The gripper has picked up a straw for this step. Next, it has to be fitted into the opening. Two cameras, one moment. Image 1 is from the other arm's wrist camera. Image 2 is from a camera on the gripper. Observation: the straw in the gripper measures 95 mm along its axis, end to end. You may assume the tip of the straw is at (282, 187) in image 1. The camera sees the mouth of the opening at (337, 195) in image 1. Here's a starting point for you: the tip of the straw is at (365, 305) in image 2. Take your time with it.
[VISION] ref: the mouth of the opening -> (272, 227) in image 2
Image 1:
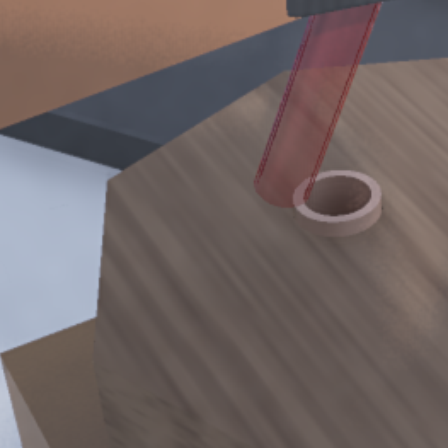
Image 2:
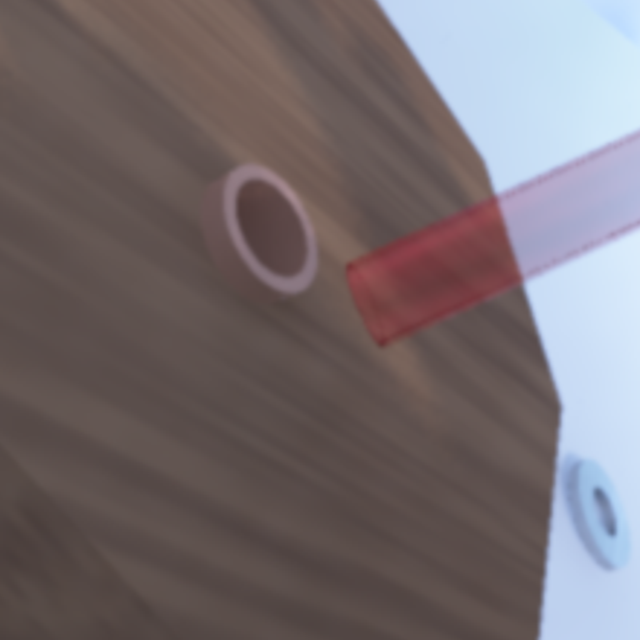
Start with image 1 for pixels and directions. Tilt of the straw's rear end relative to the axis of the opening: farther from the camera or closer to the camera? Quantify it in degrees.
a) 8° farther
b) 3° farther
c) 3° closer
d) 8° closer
d
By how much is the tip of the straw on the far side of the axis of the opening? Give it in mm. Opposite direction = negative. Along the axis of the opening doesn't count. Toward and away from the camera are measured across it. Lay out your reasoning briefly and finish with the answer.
Image 1: tip at (282, 187), opening at (337, 195)
Image 2: tip at (365, 305), opening at (272, 227)
Let g be the gap along the axis, d the offset away from image 1's camera, and s the offset to the right in image 1
s ≈ -7.9 mm
In image 1 it looks 1.7 mm out along the axis: 0.8 g + 0.6 d + 0.01 s = 1.7
In image 2 it looks 9.9 mm across the axis (down is positive): -0.97 d - 0.26 s = 9.9
Solving: g = 8.3 mm, d = -8.1 mm
Final answer: -8.1
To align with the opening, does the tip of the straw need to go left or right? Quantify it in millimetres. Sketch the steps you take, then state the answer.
Tip at (282, 187), opening at (337, 195)
Gap along the axis ≈ 8.3 mm
Pushed straight in, it lands at (285, 232)
Its miss has a component of 53.9 px left
Scale that way ≈ 6.8 px/mm
Offset = 53.9 / 6.8 = 7.9 mm
Final answer: Right, 7.9 mm
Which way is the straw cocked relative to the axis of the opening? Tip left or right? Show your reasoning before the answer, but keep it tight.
Tip at (282, 187)
30 mm back along its center line: (338, 28)
If it were straight, that would be at (267, 6)
The difference has a component of 69.7 px right
At about 7.76 px/mm, that's 69.7 / 7.76 = 9.0 mm
Its rear end leans asin(9.0 / 30) = 17° that way, so its tip points left
Final answer: Left
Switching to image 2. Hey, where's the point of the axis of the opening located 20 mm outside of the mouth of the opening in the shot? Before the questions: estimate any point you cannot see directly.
(442, 138)
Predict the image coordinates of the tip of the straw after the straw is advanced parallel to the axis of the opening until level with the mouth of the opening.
(292, 339)
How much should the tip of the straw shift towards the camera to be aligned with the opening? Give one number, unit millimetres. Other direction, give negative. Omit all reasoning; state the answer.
-4.9
